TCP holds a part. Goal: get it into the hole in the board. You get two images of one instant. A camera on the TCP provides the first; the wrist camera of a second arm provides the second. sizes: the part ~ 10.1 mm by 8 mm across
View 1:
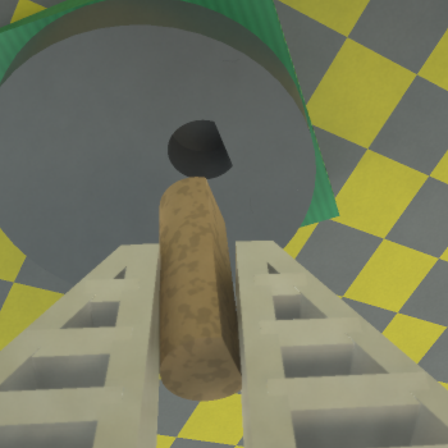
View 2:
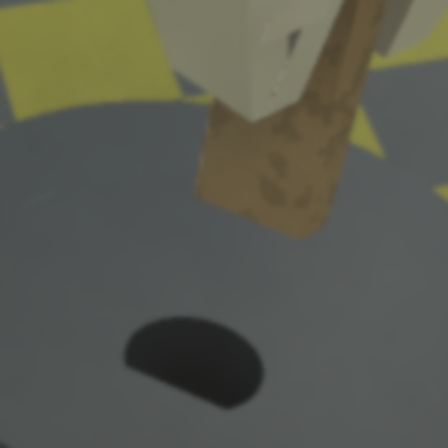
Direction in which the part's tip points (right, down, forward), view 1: [-0.13, -0.58, 0.80]
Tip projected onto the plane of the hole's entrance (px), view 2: [220, 370]
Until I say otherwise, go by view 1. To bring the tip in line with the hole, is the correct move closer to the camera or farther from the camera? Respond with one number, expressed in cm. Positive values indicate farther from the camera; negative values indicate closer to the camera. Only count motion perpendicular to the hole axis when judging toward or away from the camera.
0.2
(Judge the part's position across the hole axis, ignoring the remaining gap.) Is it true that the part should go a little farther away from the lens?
Yes
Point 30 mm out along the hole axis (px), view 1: [205, 278]
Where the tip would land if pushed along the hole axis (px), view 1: [195, 140]
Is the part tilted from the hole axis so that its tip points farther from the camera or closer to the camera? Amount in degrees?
1 degree farther
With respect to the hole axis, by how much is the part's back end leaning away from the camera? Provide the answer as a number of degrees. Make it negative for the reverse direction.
-1
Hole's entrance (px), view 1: [203, 150]
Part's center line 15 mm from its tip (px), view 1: [201, 279]
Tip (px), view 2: [262, 197]
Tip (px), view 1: [196, 206]
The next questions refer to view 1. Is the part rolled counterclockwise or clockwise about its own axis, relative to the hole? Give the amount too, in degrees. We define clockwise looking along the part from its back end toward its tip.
1 degree clockwise
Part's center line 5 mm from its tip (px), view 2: [275, 143]
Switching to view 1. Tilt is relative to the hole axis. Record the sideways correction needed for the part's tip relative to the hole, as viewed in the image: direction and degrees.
Right, 3°
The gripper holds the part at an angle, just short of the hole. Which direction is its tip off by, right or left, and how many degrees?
Left, 3 degrees
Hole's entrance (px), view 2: [194, 363]
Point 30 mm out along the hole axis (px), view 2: [266, 43]
